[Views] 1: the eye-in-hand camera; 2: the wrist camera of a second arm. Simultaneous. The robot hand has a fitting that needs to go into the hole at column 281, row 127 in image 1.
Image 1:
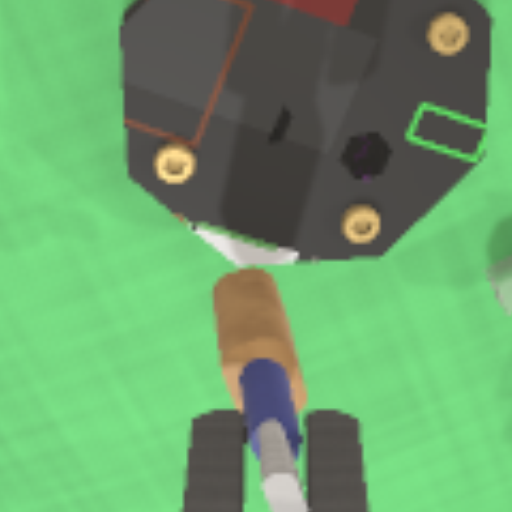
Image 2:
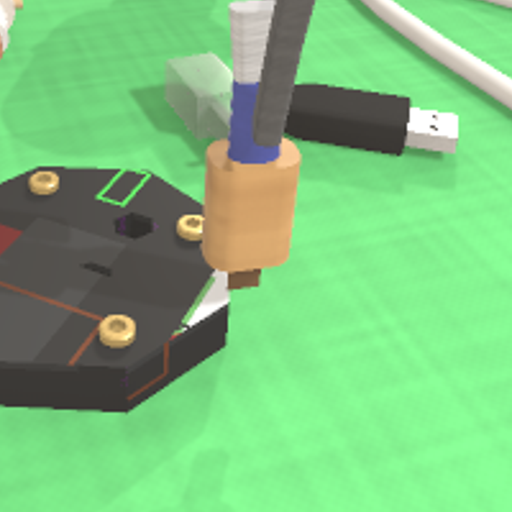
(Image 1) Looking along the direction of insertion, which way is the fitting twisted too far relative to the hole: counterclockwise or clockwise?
counterclockwise

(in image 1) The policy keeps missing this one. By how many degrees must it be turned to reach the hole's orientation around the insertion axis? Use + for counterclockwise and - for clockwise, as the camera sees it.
-38°

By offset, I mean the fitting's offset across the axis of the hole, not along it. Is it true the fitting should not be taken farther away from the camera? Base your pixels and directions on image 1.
Yes

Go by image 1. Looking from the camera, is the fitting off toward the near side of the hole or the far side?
Far side

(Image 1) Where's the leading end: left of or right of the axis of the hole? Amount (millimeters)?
left, 11 mm

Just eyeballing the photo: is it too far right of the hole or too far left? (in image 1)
It's too far left.
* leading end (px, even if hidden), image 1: (246, 284)
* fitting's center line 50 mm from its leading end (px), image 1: (285, 489)
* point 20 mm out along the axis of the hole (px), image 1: (297, 178)
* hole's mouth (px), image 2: (98, 268)
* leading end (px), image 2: (242, 286)
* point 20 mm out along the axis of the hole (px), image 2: (95, 180)
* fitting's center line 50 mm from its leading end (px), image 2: (265, 25)
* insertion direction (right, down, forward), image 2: [-0.01, 0.84, 0.54]
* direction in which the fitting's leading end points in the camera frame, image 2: [-0.01, 0.85, 0.53]
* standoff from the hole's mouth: 3 mm
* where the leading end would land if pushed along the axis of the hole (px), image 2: (241, 297)
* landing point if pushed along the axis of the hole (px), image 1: (245, 276)
